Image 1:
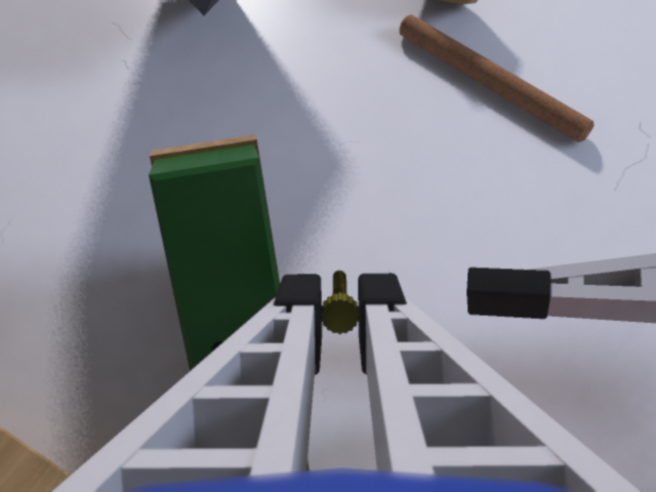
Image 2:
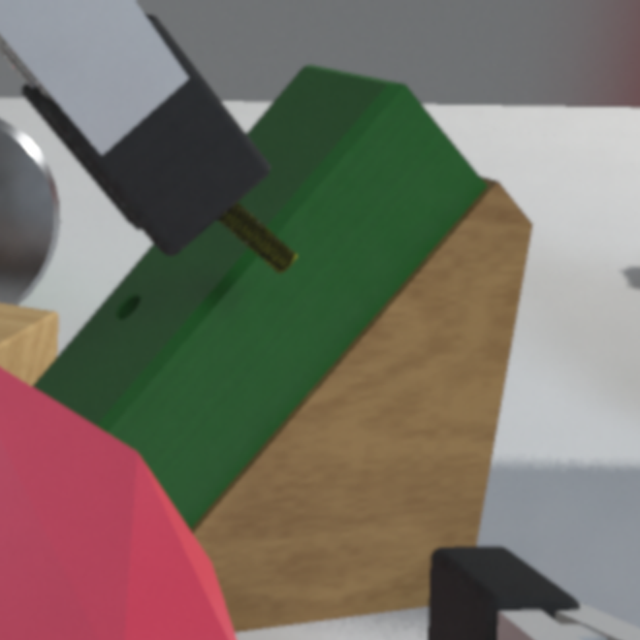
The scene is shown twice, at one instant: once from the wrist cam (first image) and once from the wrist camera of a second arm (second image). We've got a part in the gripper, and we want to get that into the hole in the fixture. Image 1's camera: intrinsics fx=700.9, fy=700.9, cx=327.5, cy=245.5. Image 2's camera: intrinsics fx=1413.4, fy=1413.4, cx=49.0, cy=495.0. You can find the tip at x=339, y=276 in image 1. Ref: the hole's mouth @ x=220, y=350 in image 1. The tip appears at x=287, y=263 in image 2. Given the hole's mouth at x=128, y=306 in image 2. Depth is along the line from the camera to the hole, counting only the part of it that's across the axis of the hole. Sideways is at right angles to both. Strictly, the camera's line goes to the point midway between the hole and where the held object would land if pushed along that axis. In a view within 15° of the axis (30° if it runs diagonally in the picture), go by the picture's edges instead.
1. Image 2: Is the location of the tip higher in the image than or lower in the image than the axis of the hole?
higher
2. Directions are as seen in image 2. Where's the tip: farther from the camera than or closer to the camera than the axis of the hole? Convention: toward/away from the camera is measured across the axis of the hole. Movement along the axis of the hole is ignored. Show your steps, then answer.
Image 2: tip at x=287, y=263, hole at x=128, y=306
Image 1: tip at x=339, y=276, hole at x=220, y=350
Let g be the gap along the axis, d the offset away from image 2's camera, and s the offset downward in image 2
s ≈ -16.4 mm
In image 2 it looks -9.6 mm out along the axis: 0.89 g + 0.46 d + 0.02 s = -9.6
In image 1 it looks 25.5 mm across the axis (right is positive): -1.0 d = 25.5
Solving: g = 2.8 mm, d = -25.5 mm
Answer: closer
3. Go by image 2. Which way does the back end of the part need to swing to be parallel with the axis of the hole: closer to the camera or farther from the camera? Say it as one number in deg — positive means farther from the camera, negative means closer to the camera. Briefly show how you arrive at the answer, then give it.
If it were straight, the part would be seen about 59° from end-on
It's seen about 69° from end-on
Its back end leans 69 - 59 = 10° farther from the camera, so its tip points closer to the camera
Answer: -10
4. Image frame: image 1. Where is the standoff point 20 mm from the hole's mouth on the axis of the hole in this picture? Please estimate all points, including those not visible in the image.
x=222, y=394
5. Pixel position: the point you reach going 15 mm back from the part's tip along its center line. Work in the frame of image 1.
x=339, y=306
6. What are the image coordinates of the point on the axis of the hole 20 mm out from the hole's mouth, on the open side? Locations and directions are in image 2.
x=20, y=206
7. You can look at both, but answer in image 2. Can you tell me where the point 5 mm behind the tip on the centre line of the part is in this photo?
x=254, y=235
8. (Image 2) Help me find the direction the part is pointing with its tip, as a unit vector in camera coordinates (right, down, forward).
[0.76, 0.57, 0.33]
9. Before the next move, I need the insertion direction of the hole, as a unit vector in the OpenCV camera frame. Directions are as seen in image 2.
[0.68, 0.54, 0.50]
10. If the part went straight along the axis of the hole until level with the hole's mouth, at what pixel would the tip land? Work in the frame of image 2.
x=302, y=279
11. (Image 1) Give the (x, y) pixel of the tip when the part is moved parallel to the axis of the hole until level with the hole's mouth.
x=337, y=272
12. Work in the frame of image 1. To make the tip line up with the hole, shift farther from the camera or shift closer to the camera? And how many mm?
farther, 10.4 mm
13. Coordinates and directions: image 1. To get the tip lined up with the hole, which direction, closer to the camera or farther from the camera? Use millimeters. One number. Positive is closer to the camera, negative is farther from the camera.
-10.4
